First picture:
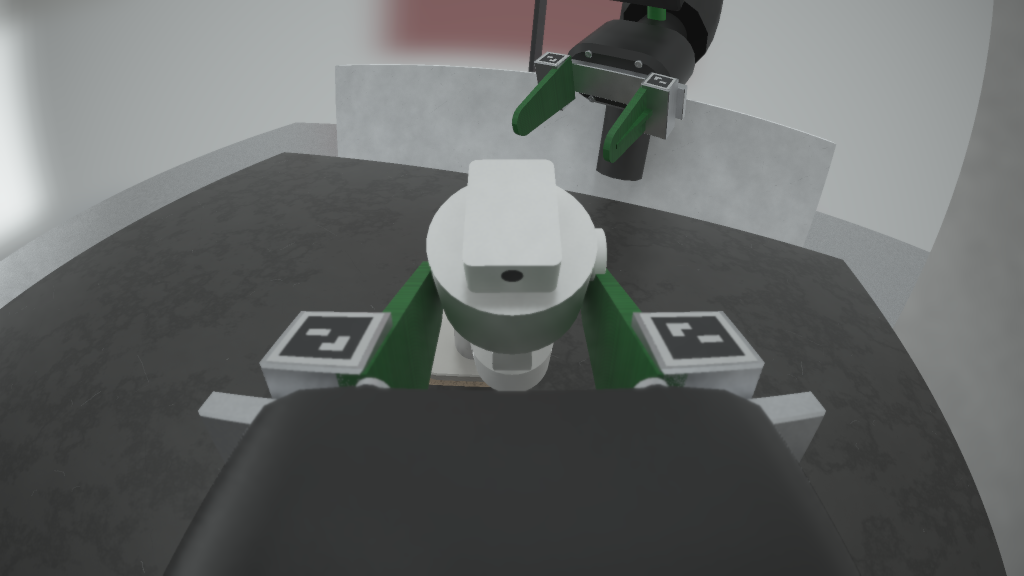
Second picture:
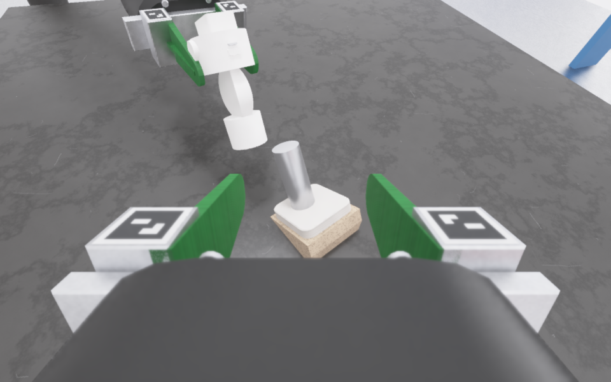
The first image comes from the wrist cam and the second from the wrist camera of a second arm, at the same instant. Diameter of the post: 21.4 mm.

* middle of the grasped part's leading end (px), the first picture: (511, 357)
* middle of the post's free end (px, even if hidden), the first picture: (476, 291)
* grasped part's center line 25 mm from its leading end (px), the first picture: (511, 332)
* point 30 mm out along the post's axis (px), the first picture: (478, 251)
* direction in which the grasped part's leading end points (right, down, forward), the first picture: [0.00, 0.49, 0.87]
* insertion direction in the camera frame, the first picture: [-0.09, 0.51, 0.86]
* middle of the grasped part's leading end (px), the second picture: (250, 143)
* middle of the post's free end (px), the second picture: (285, 146)
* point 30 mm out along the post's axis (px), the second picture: (273, 108)
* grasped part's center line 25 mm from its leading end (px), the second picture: (241, 113)
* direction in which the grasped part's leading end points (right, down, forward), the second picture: [0.19, 0.88, 0.44]
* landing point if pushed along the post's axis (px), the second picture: (251, 147)
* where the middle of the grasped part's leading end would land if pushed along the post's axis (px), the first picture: (511, 360)

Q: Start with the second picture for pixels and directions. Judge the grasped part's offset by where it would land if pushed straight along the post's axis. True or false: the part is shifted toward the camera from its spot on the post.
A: False

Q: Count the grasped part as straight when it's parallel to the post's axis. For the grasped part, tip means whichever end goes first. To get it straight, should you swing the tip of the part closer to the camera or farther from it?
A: farther

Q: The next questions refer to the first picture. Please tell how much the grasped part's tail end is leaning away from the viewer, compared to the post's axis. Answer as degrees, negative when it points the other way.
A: -2

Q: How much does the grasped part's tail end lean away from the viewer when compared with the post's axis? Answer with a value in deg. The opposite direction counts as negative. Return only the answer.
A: -2
